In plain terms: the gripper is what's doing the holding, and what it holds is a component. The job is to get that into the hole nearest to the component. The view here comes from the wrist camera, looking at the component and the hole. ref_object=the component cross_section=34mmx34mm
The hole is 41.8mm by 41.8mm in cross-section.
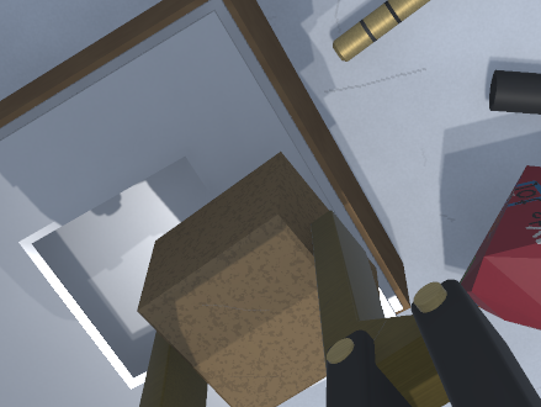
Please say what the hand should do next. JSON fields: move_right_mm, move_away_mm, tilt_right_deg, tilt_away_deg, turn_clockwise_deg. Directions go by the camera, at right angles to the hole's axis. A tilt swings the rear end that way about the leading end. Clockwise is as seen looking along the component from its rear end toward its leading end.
{"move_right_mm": -23.3, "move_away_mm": 14.5, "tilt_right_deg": 0, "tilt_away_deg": -4, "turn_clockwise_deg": 7}

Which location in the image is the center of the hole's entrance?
(157, 275)

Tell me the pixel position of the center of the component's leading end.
(266, 252)

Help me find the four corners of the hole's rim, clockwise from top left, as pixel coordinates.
(30, 245), (184, 157), (280, 304), (133, 379)

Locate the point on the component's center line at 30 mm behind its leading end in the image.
(261, 327)

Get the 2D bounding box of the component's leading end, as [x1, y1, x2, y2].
[161, 155, 370, 339]

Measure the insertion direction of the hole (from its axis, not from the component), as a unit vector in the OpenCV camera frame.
[0.02, -0.48, 0.88]

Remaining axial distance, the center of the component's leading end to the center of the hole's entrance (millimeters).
11 mm

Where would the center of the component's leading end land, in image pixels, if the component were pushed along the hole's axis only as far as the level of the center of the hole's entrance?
(266, 232)

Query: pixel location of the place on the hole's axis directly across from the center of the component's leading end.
(152, 296)

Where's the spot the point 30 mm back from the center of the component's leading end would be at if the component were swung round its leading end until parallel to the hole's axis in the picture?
(264, 319)
